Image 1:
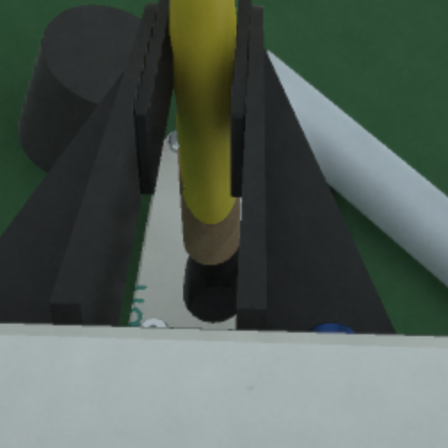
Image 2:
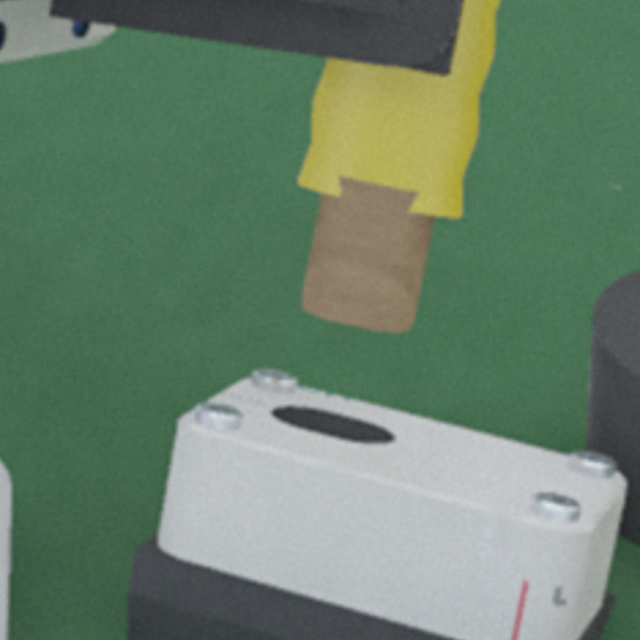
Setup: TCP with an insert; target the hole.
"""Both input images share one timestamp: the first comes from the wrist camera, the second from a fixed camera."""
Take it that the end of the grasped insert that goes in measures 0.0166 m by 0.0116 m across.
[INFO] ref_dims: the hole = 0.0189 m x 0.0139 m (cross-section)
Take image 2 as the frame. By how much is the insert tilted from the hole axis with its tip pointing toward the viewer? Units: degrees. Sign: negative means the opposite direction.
1

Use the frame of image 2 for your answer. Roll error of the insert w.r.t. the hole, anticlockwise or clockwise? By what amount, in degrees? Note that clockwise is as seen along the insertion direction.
9° anticlockwise

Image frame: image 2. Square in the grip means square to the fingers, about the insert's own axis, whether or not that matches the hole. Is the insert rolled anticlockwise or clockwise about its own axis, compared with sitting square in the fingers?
Anticlockwise
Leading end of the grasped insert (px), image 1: (211, 228)
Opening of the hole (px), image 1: (216, 278)
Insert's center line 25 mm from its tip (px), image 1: (207, 143)
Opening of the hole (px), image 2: (332, 424)
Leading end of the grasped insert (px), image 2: (356, 317)
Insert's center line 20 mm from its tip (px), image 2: (381, 184)
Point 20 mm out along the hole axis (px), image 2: (357, 294)
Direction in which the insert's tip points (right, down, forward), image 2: [-0.17, 0.97, 0.17]
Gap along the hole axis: 16.3 mm
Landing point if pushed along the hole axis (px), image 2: (335, 423)
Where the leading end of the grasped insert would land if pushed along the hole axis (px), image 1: (211, 277)
